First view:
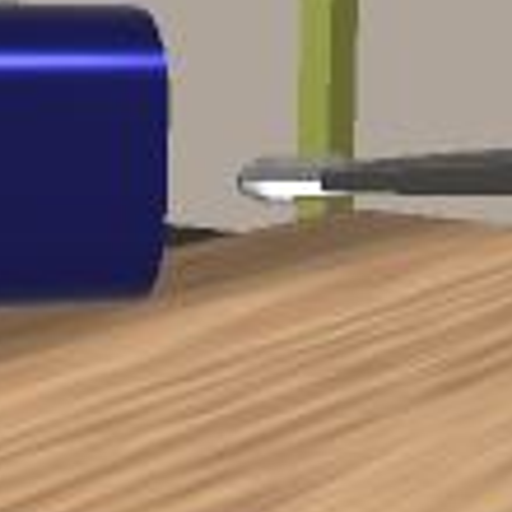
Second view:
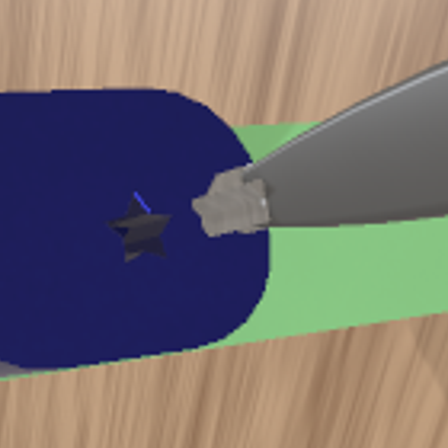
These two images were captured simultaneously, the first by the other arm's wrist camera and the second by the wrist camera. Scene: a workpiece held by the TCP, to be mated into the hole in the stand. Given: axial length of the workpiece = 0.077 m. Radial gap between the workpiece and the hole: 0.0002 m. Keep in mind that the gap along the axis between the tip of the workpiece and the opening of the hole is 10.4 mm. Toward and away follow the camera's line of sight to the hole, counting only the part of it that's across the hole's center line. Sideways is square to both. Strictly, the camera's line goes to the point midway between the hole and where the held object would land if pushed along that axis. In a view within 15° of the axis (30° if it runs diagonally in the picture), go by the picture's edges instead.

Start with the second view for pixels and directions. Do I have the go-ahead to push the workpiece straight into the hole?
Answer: Yes. It's lined up and straight, so push it straight in.
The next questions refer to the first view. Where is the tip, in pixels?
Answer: (240, 181)
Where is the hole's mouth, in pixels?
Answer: (130, 183)
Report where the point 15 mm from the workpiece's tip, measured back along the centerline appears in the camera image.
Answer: (389, 176)
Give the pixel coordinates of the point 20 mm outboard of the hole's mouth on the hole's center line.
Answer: (337, 178)
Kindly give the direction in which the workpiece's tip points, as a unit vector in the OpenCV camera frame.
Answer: [-0.92, -0.02, -0.38]
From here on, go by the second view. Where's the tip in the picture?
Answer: (207, 212)
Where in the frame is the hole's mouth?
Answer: (141, 230)
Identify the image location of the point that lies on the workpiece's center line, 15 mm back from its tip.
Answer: (318, 181)
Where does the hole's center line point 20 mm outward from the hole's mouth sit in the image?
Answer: (276, 193)
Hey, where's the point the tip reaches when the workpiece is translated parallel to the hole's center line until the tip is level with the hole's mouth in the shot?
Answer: (142, 230)
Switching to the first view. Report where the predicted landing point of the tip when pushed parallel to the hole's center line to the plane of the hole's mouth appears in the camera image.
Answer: (130, 183)
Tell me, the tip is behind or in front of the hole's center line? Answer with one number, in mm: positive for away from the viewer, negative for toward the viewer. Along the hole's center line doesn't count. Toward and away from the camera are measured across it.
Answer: 0.0
